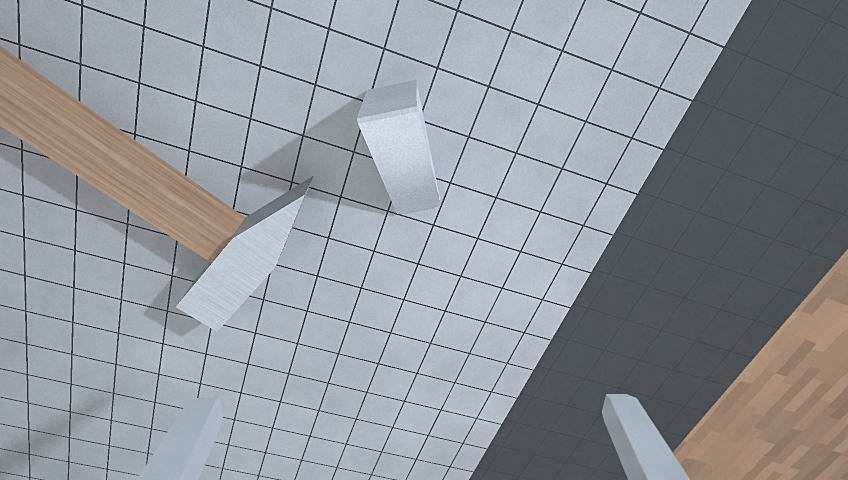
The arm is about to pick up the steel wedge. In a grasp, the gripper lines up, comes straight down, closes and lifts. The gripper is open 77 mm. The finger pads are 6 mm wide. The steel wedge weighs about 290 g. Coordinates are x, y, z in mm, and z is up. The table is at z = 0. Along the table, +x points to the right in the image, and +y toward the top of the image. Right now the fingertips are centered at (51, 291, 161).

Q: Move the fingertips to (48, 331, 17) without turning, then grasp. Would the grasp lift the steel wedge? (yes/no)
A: no
